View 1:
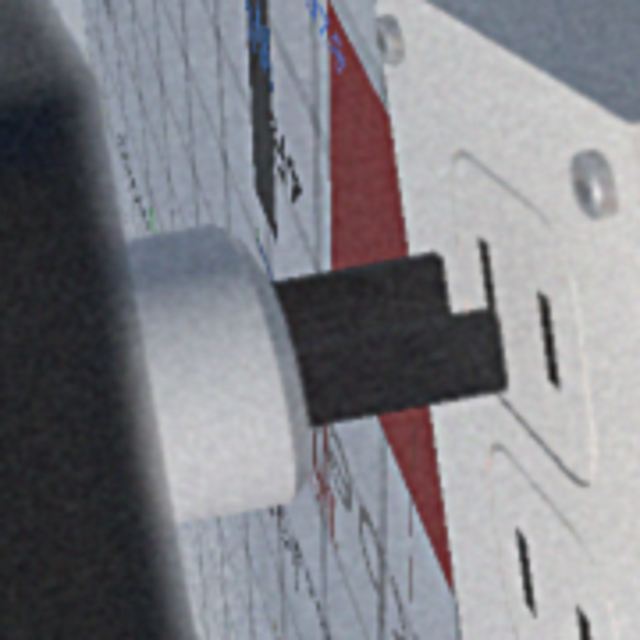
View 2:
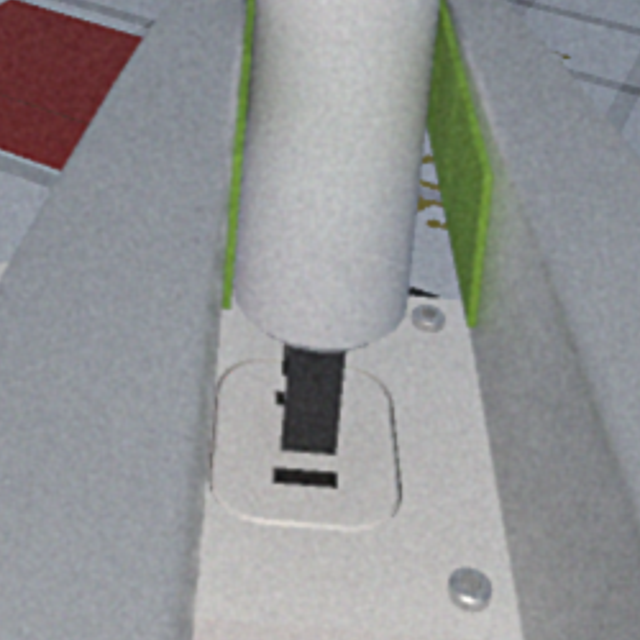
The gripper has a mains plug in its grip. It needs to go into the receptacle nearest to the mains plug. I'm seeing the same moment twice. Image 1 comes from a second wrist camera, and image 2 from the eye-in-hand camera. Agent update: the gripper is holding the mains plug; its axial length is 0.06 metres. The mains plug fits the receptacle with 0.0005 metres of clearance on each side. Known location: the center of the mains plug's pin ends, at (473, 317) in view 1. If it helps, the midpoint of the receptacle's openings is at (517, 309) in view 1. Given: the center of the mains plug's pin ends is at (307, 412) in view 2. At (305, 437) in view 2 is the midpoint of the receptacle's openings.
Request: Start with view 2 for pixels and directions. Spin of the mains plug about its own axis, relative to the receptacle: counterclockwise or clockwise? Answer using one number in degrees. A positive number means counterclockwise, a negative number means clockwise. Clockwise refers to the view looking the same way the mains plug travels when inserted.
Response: 0
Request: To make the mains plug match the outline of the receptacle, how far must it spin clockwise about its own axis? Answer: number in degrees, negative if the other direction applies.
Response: 0
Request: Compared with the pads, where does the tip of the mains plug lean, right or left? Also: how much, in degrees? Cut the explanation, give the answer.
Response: 0°
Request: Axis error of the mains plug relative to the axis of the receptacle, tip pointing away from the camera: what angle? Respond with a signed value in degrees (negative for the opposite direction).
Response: 0
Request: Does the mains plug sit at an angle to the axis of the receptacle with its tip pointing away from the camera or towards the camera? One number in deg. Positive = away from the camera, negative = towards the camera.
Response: 0
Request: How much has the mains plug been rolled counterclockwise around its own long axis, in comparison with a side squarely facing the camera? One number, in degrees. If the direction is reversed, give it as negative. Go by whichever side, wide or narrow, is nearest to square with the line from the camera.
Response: 4
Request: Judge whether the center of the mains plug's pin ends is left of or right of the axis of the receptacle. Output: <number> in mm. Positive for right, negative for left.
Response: 0
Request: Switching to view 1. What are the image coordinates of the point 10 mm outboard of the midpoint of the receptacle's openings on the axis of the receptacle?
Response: (389, 332)
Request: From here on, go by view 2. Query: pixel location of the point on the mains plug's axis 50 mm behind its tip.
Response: (344, 11)
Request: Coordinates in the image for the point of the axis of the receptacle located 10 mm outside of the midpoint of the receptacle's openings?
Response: (312, 362)
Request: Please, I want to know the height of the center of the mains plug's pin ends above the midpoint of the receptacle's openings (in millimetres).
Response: 3 mm
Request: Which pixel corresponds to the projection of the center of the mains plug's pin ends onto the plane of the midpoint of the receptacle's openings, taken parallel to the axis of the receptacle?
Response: (305, 437)
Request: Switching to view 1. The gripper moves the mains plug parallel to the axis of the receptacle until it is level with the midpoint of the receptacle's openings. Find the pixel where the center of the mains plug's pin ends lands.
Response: (517, 309)
